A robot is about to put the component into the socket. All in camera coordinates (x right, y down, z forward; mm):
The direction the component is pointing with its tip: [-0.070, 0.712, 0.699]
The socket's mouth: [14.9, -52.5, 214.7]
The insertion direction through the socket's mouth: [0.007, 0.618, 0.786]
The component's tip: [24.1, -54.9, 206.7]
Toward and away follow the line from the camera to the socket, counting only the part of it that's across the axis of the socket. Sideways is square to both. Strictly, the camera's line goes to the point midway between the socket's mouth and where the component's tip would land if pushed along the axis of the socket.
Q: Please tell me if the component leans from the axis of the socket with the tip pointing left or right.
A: left

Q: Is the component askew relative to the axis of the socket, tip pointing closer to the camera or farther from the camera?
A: closer

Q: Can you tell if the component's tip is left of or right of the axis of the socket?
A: right

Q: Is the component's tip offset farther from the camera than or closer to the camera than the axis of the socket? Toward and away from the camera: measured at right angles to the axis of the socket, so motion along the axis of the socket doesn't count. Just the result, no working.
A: closer
